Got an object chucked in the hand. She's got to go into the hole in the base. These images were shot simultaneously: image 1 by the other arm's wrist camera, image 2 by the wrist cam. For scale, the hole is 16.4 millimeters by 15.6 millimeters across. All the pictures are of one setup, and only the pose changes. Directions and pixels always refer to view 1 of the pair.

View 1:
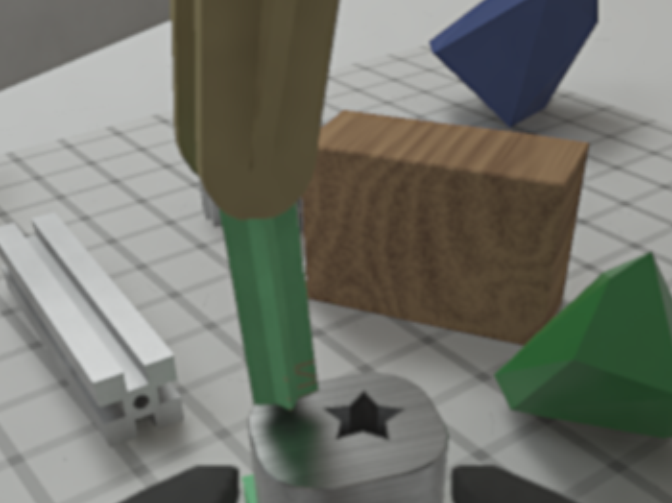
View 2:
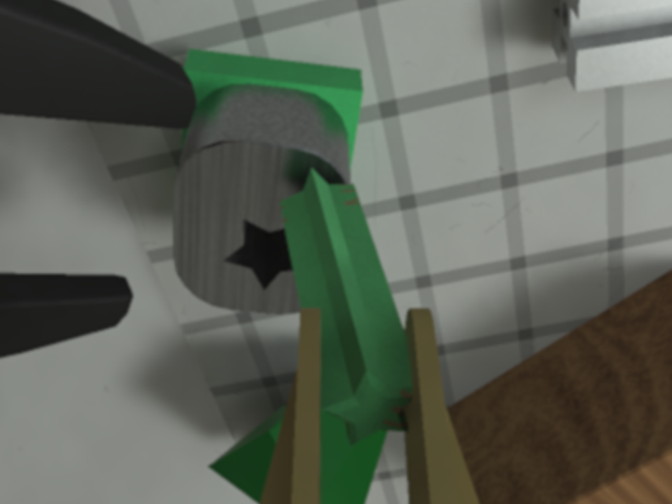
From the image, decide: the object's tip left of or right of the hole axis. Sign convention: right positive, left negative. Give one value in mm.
-15.0

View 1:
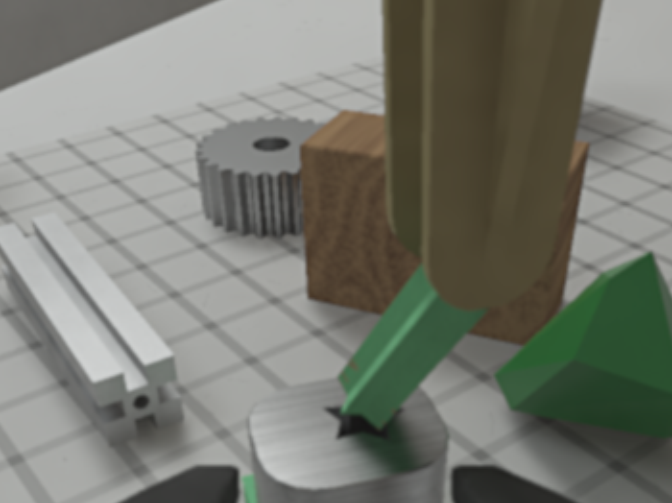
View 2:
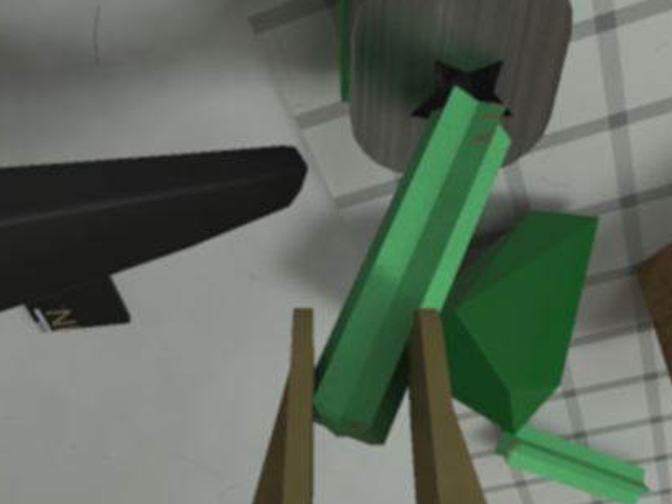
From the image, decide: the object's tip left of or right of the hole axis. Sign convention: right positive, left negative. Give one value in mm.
0.0

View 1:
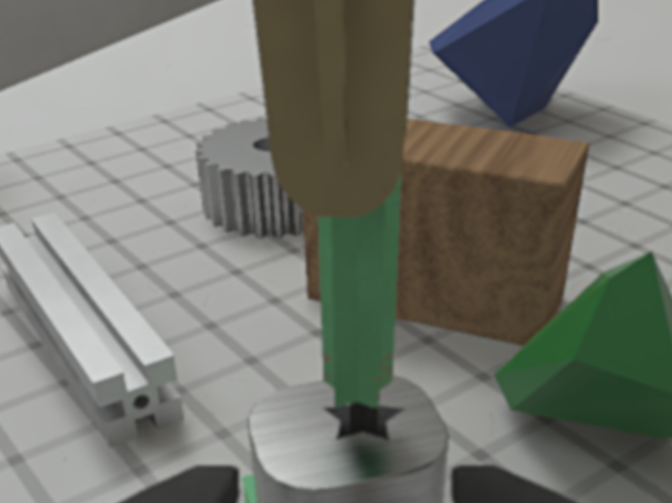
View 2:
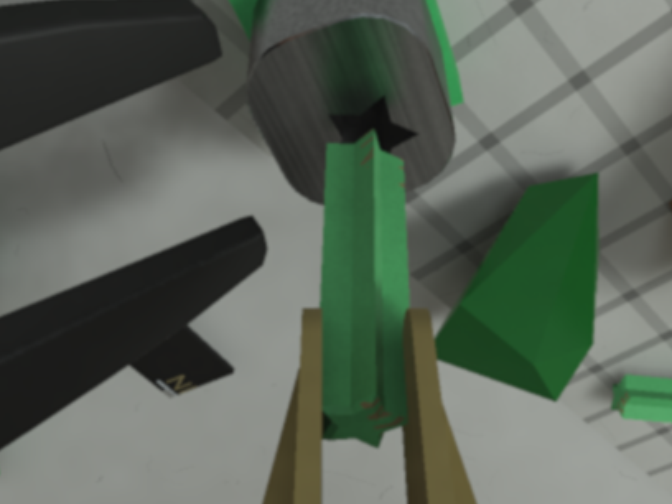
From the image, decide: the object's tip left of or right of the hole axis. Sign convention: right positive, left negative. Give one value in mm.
-1.1

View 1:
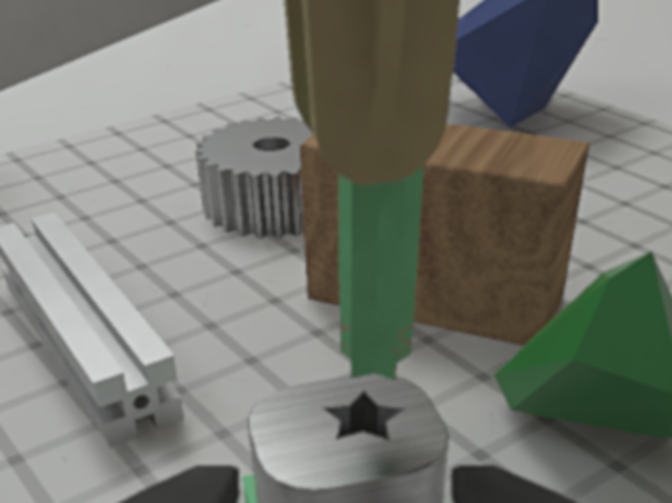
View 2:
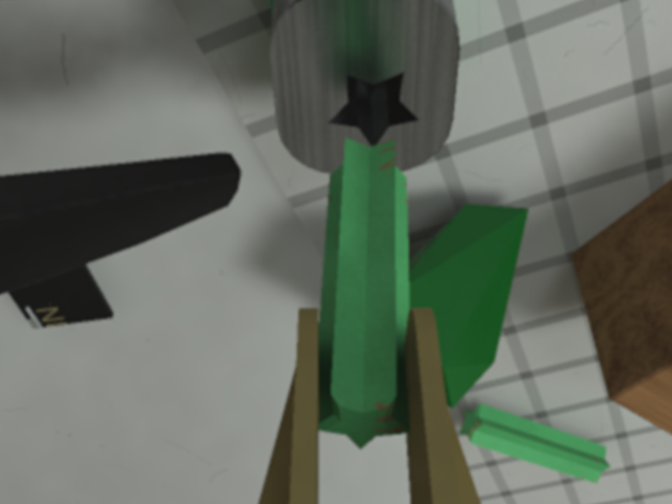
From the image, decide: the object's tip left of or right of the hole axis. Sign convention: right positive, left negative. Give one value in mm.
+2.1
